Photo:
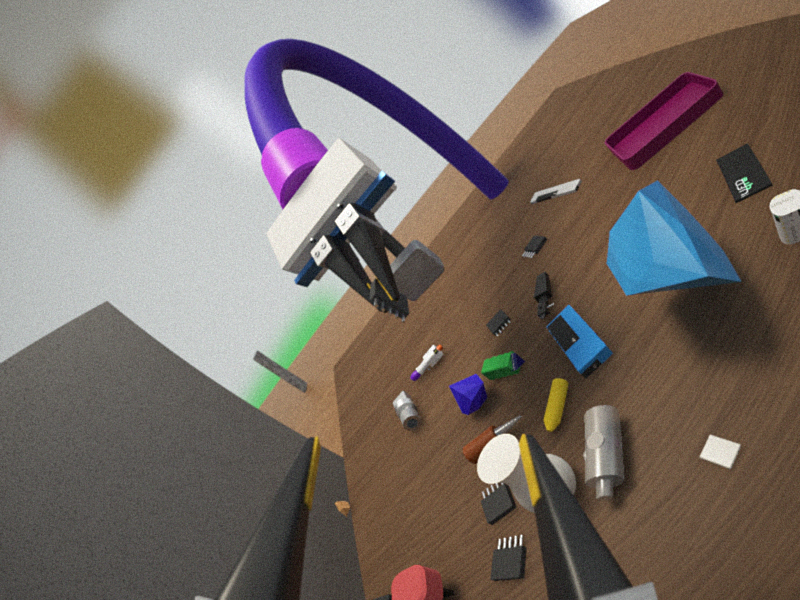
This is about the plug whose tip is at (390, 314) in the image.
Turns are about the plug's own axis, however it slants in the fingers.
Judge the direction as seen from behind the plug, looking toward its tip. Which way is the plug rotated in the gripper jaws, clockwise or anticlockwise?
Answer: Clockwise
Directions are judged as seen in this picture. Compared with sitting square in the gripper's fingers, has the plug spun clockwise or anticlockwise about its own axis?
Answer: Anticlockwise
